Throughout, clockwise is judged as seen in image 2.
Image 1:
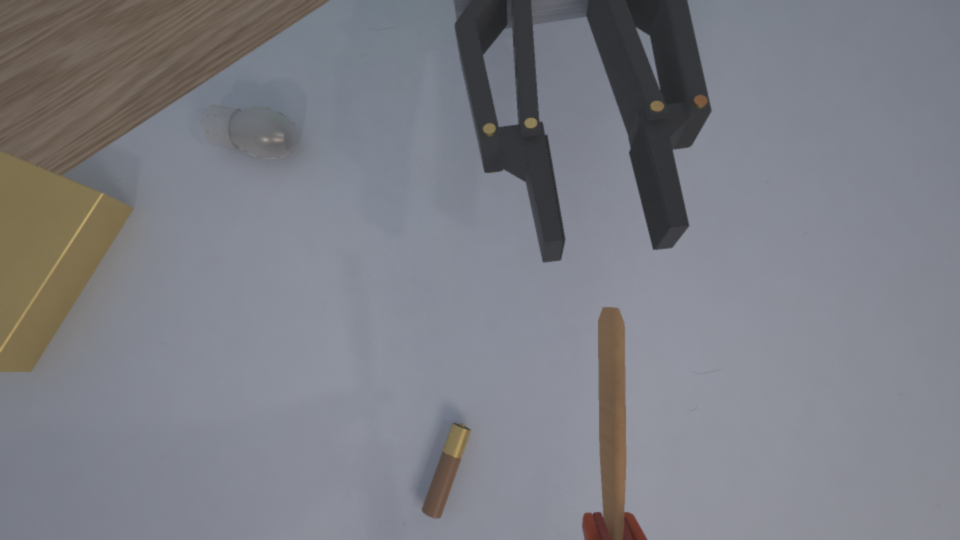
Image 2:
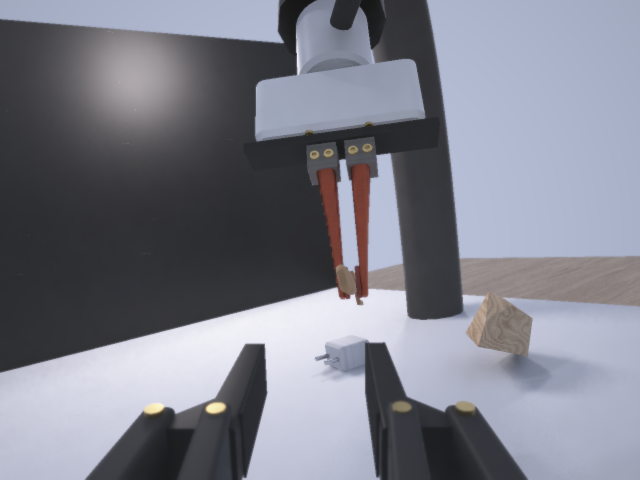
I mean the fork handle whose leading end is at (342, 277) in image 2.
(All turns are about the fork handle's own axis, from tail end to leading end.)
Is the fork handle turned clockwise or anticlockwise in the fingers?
anticlockwise
